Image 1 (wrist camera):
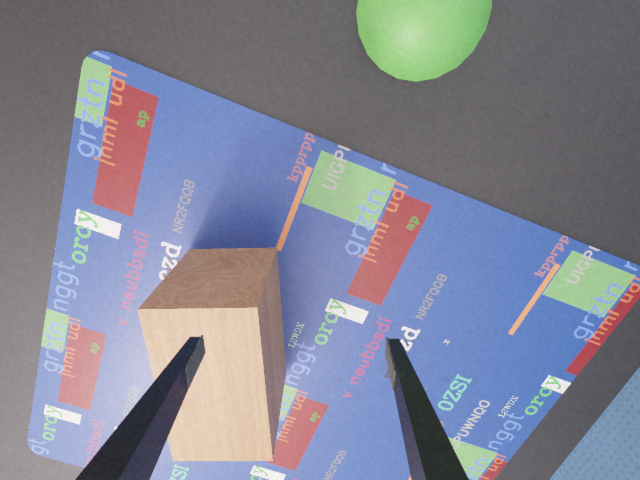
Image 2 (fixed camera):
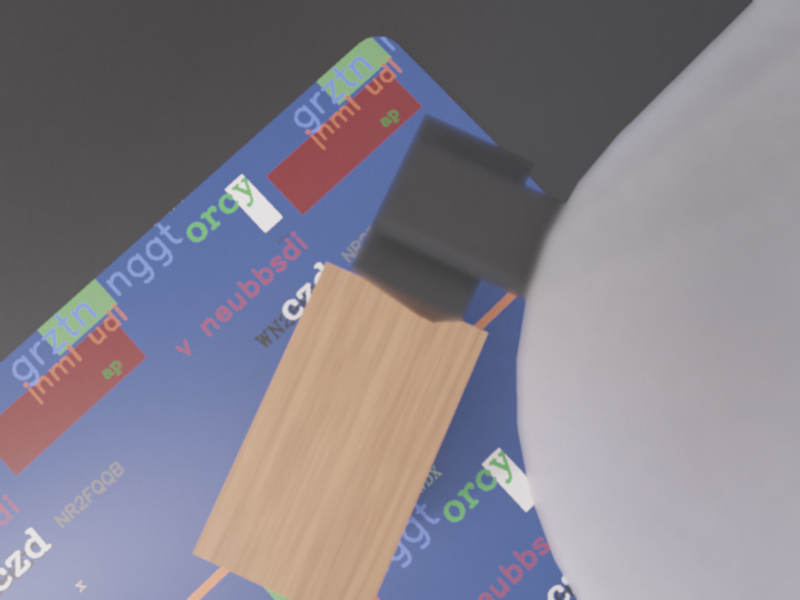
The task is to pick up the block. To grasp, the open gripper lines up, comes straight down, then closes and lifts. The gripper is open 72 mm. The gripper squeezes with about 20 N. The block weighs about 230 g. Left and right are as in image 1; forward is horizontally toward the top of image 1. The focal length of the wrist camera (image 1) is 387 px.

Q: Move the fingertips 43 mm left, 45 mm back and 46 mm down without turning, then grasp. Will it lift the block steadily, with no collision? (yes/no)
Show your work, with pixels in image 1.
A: Open fingertips: (160, 360) and (290, 361)
Their height above the table: 50 mm
Way in: clear.
The fingers overlap it by 21 mm from their tips.
Width at the pads: 54 mm
Once gripped, the pads press on it head-on.
Weight: about 230 g
Center of mass: (228, 347), 3 mm horizontally from the middle of where it's gripped
The pads can hold that.
Answer: yes

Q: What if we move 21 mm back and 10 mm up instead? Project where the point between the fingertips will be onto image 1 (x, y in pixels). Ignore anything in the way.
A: (293, 404)

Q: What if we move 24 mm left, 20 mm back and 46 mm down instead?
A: (256, 321)

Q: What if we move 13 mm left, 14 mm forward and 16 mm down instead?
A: (266, 293)

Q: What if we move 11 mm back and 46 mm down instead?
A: (302, 308)

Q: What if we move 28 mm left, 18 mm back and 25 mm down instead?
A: (241, 343)

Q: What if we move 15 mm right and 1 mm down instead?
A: (333, 342)

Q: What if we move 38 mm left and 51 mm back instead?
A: (212, 438)

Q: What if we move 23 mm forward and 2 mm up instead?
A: (292, 297)
